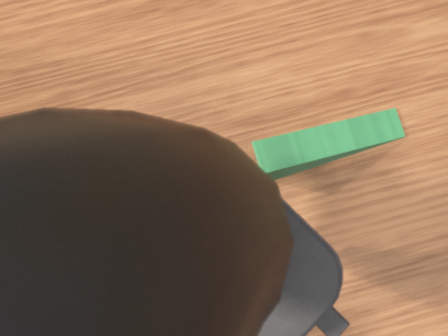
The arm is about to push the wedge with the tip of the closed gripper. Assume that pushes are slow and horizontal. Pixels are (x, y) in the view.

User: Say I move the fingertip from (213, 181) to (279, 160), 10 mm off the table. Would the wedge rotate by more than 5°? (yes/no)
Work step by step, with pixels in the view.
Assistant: In the view, it goes mostly right.
The center of mass is at (312, 147).
The push's line passes through the center of mass.
Pushing right, through the center of mass, slides it with almost no turn.
Answer: no
